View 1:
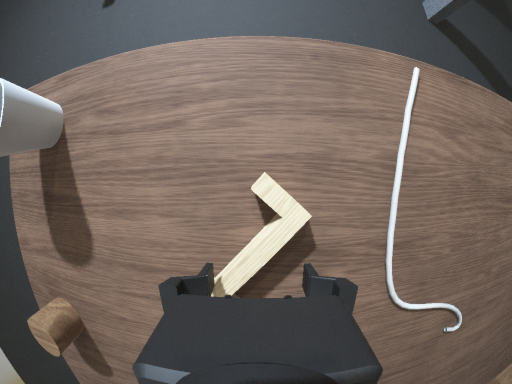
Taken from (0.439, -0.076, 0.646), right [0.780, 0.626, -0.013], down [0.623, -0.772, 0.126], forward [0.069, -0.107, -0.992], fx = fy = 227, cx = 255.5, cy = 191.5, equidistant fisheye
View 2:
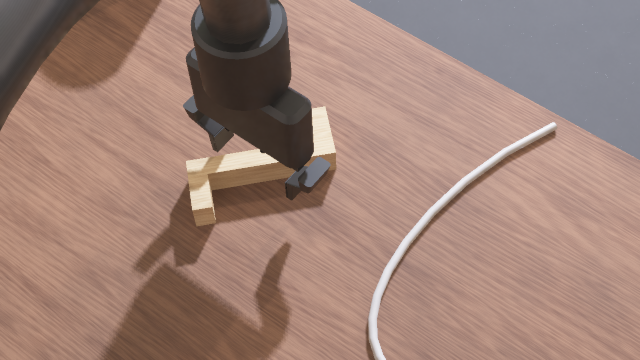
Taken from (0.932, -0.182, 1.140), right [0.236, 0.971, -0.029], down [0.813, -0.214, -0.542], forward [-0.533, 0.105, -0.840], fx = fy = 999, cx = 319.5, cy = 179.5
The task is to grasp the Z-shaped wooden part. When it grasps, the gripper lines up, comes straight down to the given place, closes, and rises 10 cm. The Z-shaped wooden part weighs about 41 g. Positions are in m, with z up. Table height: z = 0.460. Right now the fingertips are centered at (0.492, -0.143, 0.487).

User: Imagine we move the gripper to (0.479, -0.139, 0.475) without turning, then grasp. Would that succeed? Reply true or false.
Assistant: true

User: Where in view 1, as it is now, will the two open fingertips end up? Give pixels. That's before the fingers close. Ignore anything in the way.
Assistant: (206, 255) and (291, 256)

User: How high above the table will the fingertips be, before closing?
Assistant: 0.015 m

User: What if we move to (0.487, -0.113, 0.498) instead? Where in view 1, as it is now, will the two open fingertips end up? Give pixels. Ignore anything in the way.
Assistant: (229, 248) and (328, 247)
